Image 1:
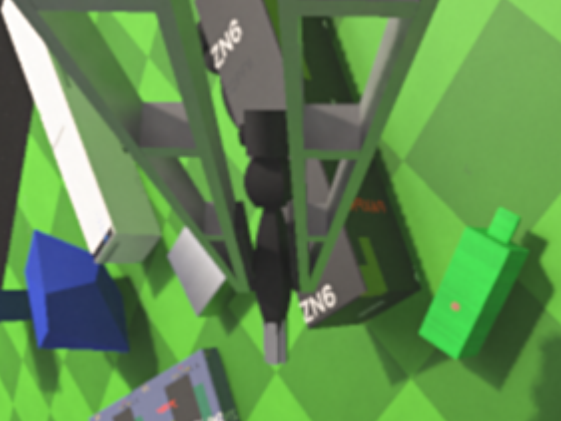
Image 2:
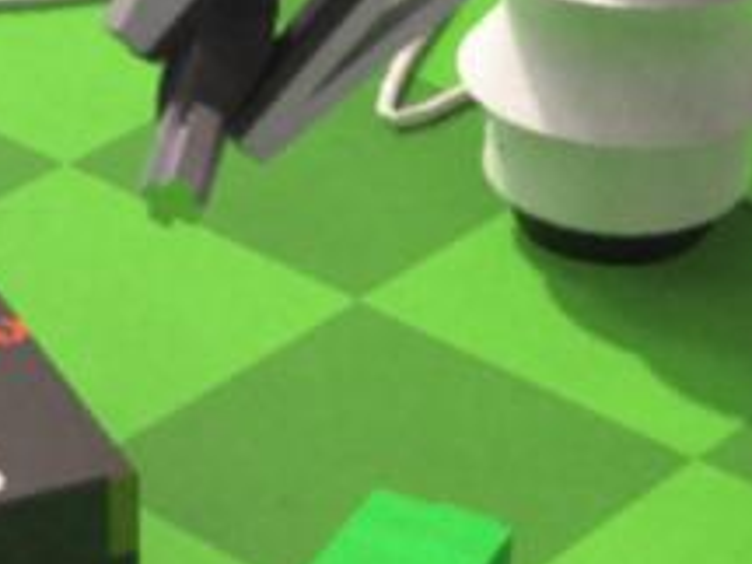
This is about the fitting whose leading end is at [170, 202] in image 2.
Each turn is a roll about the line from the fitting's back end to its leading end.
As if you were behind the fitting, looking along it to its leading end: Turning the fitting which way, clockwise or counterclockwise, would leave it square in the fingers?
Counterclockwise
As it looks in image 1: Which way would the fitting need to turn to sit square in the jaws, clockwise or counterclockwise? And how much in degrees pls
Counterclockwise, 16°
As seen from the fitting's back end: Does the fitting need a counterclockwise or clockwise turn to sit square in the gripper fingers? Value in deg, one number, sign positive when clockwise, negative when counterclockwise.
-16
